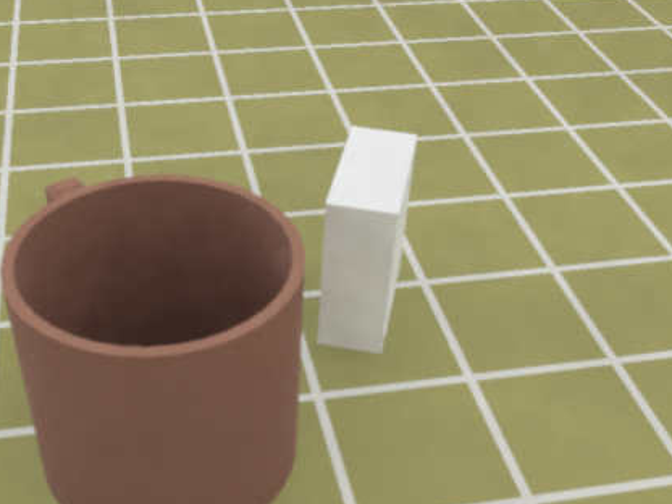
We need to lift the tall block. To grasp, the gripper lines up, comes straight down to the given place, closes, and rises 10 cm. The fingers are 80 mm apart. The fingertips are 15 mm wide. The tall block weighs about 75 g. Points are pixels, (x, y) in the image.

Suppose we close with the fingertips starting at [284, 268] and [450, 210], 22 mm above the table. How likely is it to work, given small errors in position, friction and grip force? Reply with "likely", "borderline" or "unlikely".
likely
